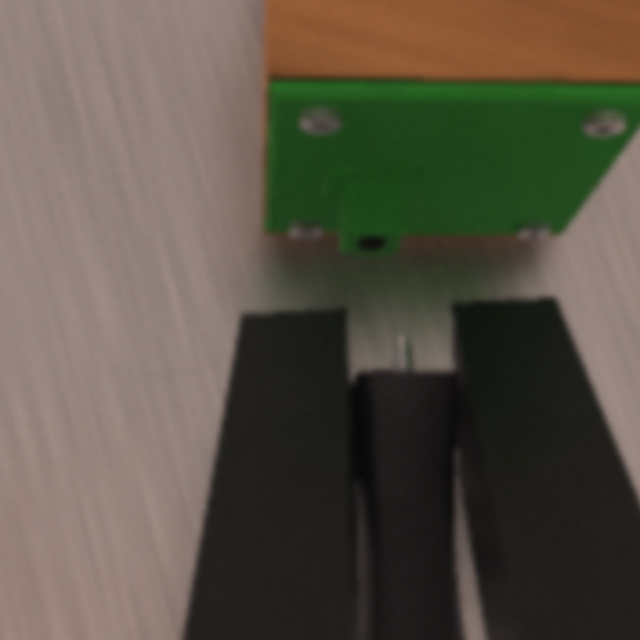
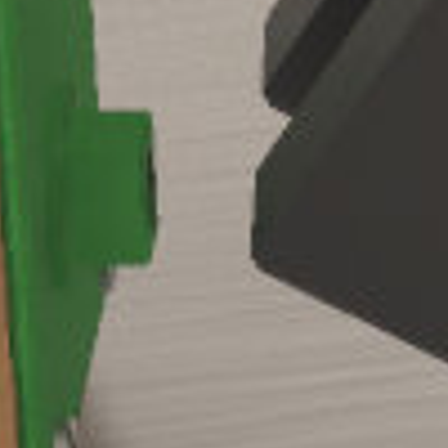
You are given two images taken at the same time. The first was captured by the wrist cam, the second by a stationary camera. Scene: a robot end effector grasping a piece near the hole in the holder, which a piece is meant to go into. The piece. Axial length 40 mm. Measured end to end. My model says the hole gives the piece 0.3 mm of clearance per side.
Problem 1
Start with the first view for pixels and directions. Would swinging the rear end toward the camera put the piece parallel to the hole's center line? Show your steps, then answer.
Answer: If it were straight, the piece would be seen about 79° from end-on
It's seen about 77° from end-on
Its rear end leans 79 - 77 = 2° toward the camera, so its tip points away from the camera
Final answer: No

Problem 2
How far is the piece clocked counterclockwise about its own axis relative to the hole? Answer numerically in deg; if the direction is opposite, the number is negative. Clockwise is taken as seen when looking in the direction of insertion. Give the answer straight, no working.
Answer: -1
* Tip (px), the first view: (402, 339)
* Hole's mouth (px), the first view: (371, 243)
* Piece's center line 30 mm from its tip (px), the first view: (408, 598)
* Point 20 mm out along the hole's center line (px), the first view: (374, 408)
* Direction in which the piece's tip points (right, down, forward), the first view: [-0.02, -0.95, 0.32]
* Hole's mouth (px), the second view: (151, 188)
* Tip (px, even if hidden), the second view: (299, 174)
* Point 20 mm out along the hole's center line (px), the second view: (399, 194)
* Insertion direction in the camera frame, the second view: [-1.00, -0.02, -0.04]
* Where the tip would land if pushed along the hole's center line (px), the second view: (156, 171)
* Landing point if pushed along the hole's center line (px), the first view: (400, 244)
